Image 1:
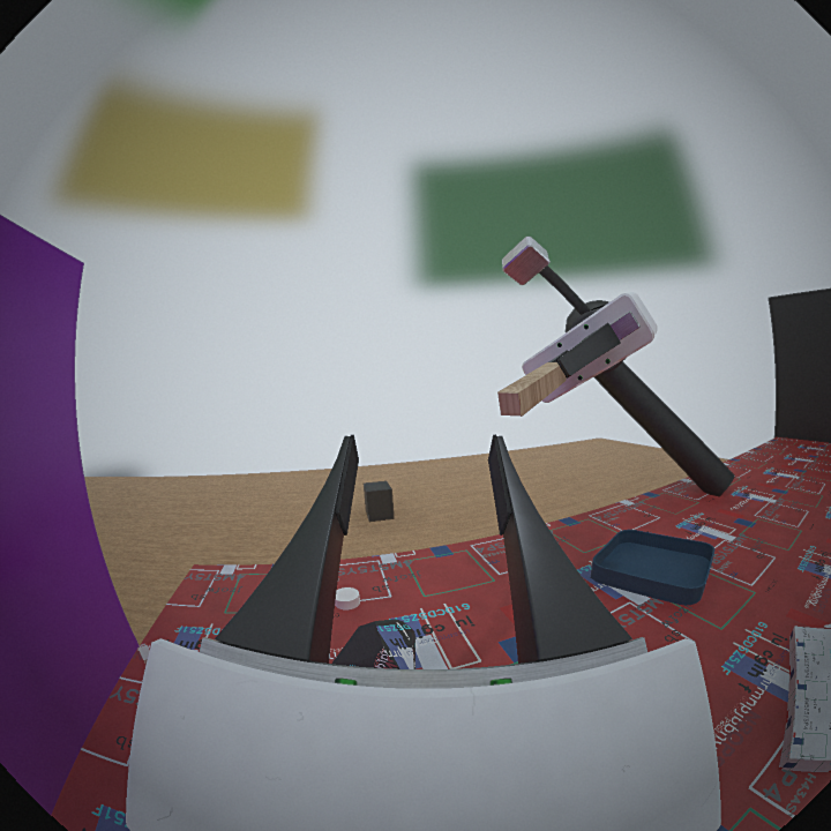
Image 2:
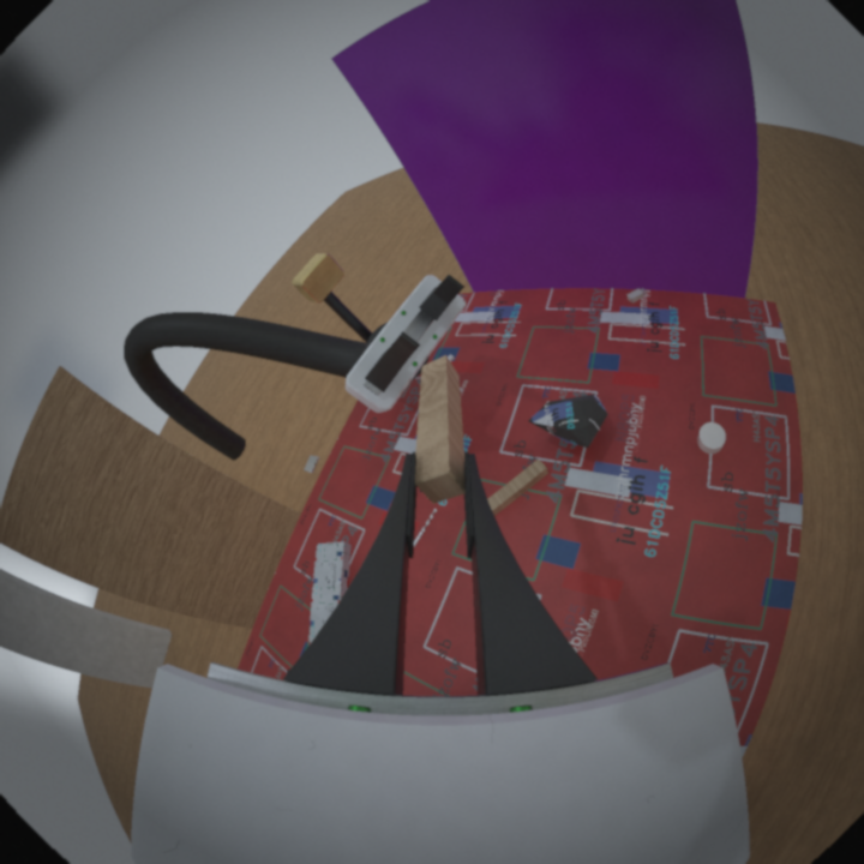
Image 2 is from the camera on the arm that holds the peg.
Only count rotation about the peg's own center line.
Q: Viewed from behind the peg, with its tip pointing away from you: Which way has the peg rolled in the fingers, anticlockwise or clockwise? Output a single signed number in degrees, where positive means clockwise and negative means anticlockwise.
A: -28
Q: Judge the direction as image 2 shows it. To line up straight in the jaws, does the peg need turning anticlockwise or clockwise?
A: Clockwise
